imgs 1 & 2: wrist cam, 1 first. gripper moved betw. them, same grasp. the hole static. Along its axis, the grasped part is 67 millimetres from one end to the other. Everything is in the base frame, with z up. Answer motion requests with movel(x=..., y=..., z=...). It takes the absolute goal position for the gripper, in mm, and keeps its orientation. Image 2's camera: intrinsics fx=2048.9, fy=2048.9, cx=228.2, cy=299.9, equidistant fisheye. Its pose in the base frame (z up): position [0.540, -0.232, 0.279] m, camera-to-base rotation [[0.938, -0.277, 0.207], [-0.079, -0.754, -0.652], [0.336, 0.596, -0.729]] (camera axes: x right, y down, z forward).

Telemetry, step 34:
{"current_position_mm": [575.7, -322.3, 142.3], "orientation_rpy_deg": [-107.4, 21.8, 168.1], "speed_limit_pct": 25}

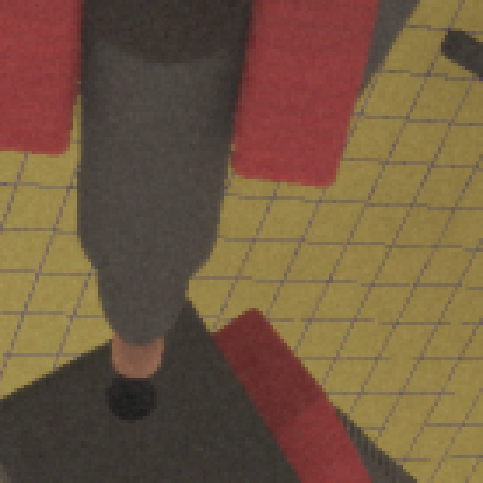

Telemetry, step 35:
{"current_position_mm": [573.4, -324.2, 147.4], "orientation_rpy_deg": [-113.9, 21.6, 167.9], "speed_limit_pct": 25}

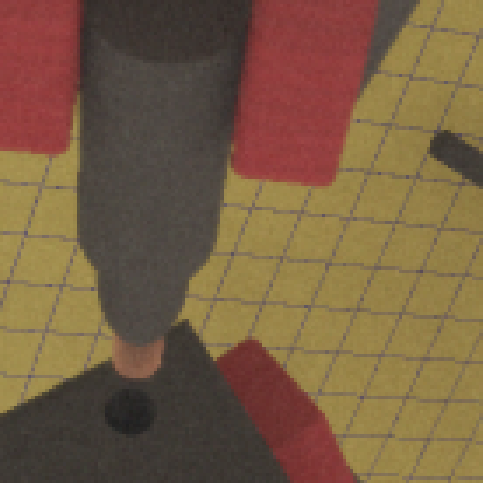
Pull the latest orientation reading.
[-113.9, 21.6, 167.9]

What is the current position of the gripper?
[573.4, -324.2, 147.4]

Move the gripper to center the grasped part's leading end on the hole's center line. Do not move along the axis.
movel(x=573.2, y=-324.2, z=147.3)

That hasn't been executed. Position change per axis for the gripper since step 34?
[-2.3, -1.9, 5.1]
